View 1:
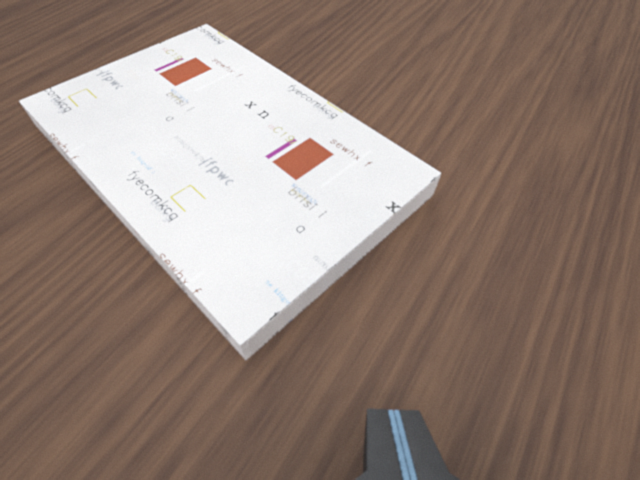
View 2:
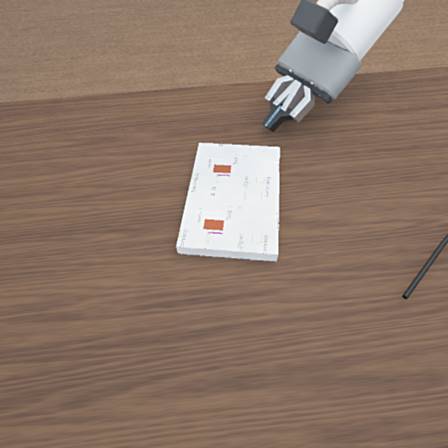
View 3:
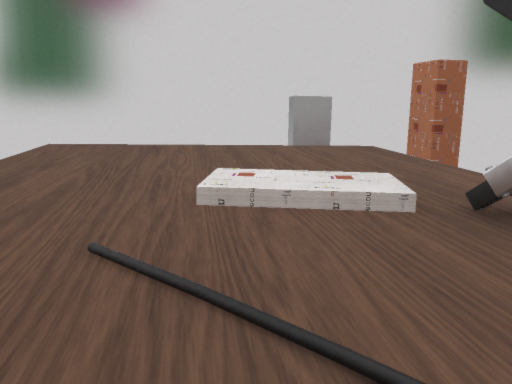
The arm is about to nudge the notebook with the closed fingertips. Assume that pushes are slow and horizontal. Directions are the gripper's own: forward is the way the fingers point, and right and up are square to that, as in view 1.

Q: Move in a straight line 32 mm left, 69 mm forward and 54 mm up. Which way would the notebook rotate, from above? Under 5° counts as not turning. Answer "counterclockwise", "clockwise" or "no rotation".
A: counterclockwise

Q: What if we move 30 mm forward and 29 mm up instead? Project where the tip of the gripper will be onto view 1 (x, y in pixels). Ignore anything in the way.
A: [383, 278]
